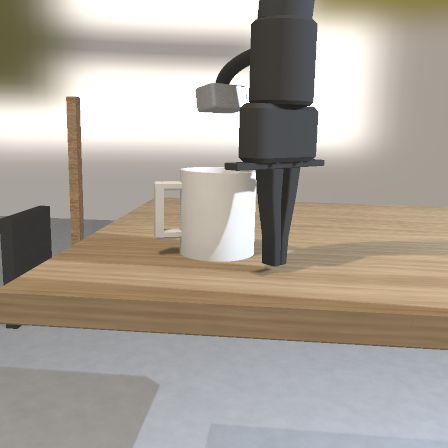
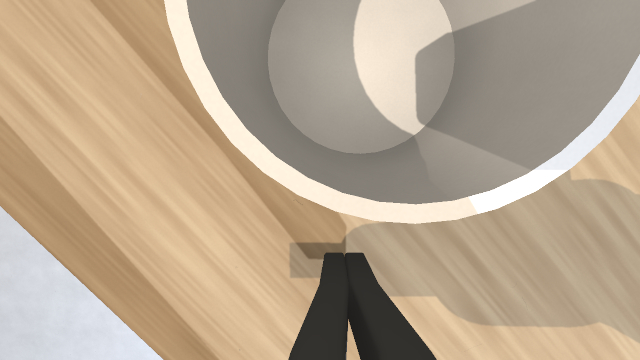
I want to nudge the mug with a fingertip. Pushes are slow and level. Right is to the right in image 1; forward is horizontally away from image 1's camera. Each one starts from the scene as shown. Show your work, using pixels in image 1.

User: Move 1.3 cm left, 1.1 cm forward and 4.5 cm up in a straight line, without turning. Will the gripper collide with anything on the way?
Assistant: Path of the gripper's tip: (274, 263) to (261, 215)
Height above the table: 0.7 cm to 5.2 cm
Nothing is in the way.
Answer: No.

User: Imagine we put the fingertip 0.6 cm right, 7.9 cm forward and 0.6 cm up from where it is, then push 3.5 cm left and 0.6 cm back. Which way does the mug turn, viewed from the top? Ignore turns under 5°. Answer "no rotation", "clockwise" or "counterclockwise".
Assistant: Center of mass: (212, 217)
Path: (273, 239) to (242, 239)
The line of the push goes through the center of mass.
That leaves almost no lever to turn it.
Answer: no rotation

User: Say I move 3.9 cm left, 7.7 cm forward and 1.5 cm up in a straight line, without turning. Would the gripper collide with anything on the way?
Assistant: Path of the gripper's tip: (274, 263) to (233, 231)
Height above the table: 0.7 cm to 2.2 cm
After 4.0 cm, a finger hits the mug at (245, 172).
Answer: Yes.
